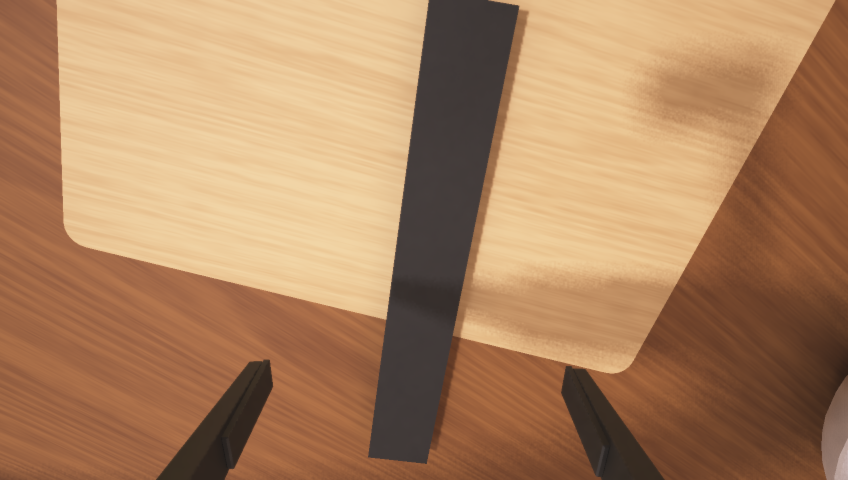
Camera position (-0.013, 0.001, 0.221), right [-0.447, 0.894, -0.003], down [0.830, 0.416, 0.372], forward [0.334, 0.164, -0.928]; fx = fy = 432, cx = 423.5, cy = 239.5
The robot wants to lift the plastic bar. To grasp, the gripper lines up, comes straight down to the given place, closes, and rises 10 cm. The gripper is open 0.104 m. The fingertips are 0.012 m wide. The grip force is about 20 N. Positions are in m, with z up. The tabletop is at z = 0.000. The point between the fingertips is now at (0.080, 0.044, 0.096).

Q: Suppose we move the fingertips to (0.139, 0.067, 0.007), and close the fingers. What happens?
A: It's held firmly, and lifts cleanly.
